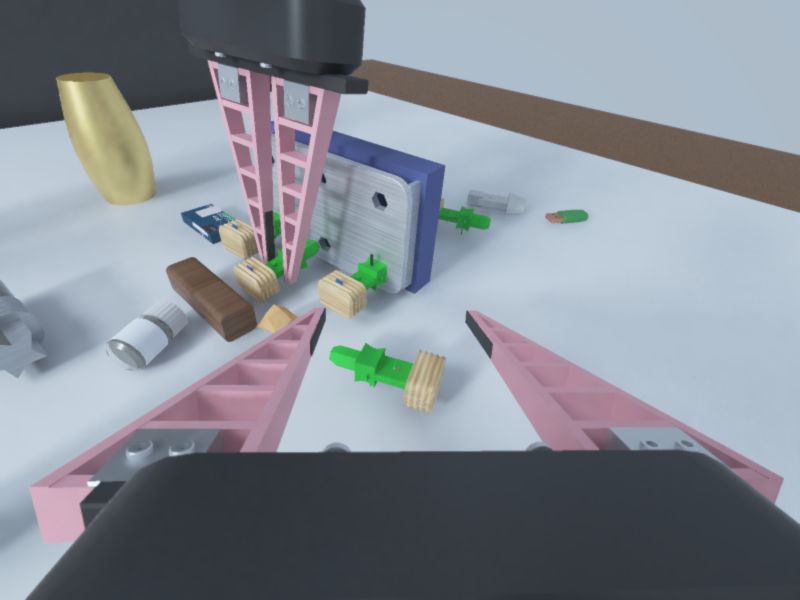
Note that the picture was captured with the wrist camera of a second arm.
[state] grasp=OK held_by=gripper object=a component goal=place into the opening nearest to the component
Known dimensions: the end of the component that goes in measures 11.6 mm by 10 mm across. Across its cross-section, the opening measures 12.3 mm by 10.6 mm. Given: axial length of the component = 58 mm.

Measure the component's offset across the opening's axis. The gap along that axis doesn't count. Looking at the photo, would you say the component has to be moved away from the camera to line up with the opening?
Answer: No
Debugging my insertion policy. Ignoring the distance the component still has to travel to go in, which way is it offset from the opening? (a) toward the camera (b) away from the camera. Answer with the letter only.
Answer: b
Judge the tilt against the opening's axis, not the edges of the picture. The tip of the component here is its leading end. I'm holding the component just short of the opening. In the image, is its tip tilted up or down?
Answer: Up
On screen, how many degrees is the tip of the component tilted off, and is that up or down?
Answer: 2°, up
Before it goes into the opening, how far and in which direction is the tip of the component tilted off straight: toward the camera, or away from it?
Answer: 7° toward the camera
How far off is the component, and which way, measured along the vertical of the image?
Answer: 2.3 mm toward the top
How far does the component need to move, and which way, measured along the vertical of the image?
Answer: 2.3 mm toward the bottom
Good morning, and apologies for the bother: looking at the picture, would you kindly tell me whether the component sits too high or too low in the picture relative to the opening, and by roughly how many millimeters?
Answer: Too high, by 2.3 mm
